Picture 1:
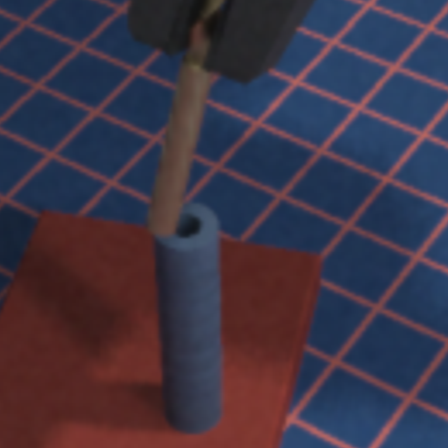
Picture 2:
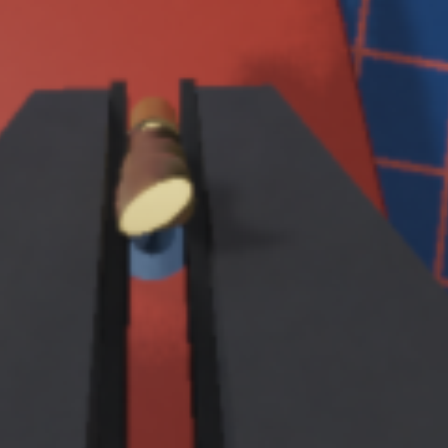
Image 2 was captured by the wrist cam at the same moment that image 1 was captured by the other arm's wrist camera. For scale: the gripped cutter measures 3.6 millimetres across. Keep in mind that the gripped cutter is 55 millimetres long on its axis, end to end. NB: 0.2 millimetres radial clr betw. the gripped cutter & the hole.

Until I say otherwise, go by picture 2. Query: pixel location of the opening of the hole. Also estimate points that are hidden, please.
(152, 230)

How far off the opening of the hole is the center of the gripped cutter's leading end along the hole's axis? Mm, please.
8 mm

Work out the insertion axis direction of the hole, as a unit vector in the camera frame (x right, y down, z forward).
[-0.14, 0.21, 0.97]

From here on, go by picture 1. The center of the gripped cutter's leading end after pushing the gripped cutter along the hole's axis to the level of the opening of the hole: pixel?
(163, 277)

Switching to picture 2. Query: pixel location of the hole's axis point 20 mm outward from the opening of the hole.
(197, 229)

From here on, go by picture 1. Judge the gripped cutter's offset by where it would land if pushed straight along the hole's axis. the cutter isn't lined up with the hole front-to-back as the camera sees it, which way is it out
forward, toward the camera

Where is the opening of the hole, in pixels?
(185, 225)

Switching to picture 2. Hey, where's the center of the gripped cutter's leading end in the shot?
(154, 118)

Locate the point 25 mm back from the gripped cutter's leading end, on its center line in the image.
(154, 147)

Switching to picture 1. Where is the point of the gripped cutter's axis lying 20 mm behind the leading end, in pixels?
(191, 91)

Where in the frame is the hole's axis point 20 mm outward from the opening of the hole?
(180, 102)

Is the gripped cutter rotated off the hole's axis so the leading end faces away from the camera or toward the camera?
toward

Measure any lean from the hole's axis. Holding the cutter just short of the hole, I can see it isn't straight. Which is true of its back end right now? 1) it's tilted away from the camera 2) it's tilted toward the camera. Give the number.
1

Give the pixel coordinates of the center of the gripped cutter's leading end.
(160, 227)

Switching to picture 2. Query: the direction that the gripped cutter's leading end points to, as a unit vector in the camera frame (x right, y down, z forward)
[0.02, 0.08, 1.00]

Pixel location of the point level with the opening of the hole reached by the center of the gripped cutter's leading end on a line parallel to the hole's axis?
(138, 125)

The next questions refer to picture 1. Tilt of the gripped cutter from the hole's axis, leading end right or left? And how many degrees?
12 degrees left

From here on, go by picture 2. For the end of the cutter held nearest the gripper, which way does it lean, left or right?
left

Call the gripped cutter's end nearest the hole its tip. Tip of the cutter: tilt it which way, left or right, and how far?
9° to the left
